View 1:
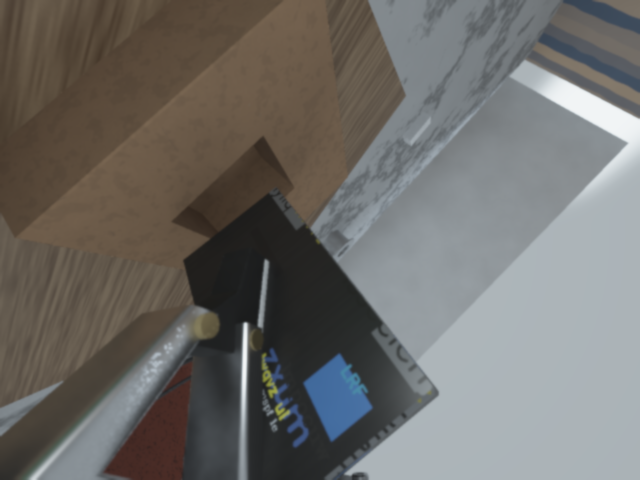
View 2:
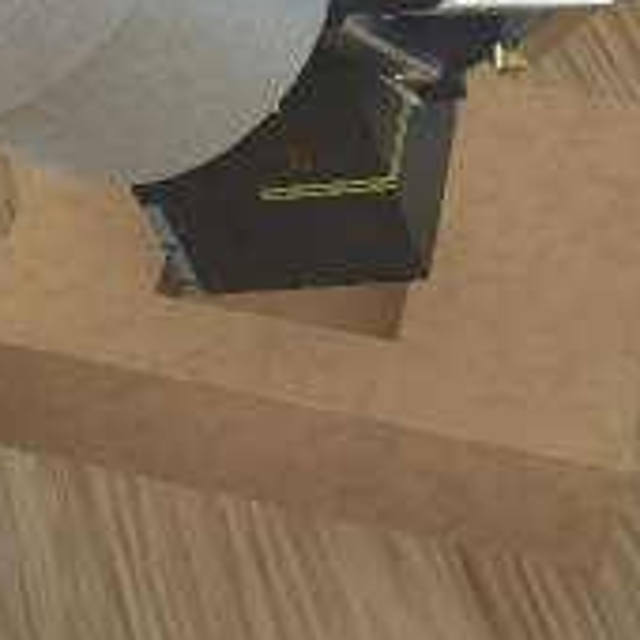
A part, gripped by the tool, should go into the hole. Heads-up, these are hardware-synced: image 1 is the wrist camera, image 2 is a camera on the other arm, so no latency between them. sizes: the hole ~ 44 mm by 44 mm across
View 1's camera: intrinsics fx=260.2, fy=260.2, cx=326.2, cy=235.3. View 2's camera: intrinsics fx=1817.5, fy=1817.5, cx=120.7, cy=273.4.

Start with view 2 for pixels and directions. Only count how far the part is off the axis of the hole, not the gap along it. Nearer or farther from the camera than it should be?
nearer
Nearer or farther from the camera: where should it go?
farther
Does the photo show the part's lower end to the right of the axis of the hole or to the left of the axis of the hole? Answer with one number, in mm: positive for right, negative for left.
4.5
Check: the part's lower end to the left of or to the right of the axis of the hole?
Right
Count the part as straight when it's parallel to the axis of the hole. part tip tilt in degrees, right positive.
22
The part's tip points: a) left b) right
b
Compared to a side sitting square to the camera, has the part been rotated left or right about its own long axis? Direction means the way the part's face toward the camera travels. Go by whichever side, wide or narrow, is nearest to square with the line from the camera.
Left
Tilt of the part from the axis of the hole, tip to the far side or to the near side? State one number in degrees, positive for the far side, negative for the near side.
6
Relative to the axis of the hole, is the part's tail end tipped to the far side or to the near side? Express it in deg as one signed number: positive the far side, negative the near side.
-6
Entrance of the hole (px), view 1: (245, 201)
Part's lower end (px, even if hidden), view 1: (262, 248)
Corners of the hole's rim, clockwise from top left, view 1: (170, 221), (263, 135), (294, 187), (232, 248)
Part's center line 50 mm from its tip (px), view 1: (318, 350)
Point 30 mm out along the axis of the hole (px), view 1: (291, 248)
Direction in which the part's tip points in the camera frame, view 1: [-0.51, -0.61, 0.61]
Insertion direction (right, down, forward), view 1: [-0.70, -0.66, 0.27]
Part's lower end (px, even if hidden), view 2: (327, 198)
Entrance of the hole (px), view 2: (297, 236)
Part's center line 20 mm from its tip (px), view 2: (292, 117)
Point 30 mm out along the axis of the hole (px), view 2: (311, 110)
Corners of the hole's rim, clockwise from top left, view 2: (208, 142), (430, 183), (396, 342), (153, 293)
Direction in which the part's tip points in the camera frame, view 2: [0.36, 0.65, 0.67]
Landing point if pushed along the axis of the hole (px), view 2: (317, 275)
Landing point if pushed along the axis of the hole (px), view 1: (235, 220)
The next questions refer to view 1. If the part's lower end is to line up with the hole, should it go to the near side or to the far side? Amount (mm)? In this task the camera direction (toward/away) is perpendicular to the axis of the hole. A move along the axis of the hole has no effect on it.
Near side, 6.3 mm
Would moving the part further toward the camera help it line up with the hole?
Yes
